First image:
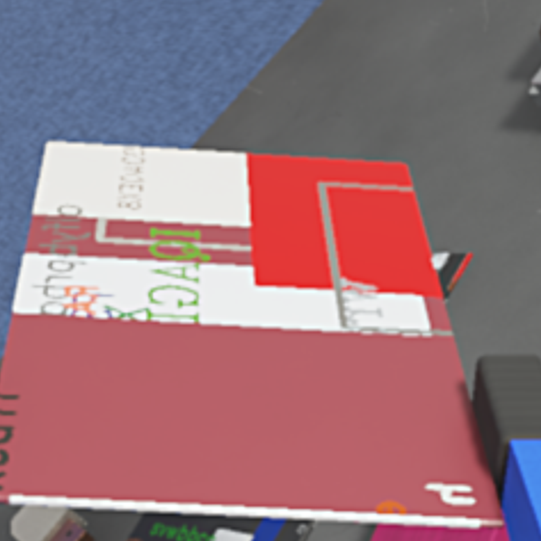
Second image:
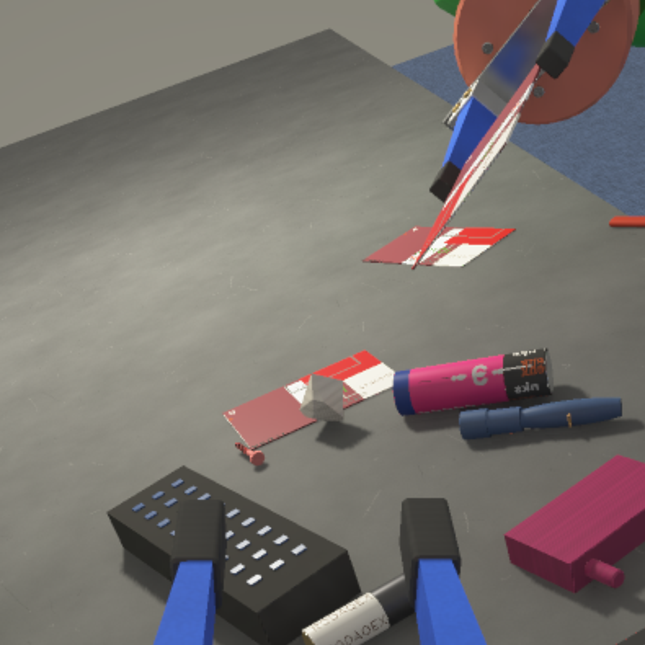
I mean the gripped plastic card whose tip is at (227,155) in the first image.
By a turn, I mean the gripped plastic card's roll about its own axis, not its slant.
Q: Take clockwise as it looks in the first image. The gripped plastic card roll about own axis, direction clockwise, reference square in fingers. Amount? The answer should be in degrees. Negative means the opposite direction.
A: 4

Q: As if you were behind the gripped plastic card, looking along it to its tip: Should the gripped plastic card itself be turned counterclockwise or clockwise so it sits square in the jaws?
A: counterclockwise

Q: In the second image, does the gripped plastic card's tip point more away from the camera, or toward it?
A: toward

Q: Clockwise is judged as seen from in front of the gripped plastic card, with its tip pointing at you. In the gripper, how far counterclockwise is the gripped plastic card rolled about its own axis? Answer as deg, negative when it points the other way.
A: 4

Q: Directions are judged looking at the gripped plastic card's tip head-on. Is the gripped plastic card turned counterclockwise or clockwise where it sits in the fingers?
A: counterclockwise
